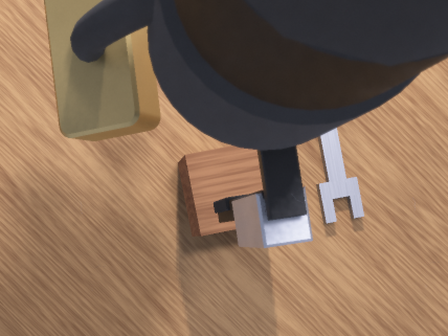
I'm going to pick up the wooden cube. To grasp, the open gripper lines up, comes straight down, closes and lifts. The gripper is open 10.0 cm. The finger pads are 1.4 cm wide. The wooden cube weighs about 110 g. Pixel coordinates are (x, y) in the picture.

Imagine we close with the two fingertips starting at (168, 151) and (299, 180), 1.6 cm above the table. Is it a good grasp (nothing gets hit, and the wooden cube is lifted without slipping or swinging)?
Yes
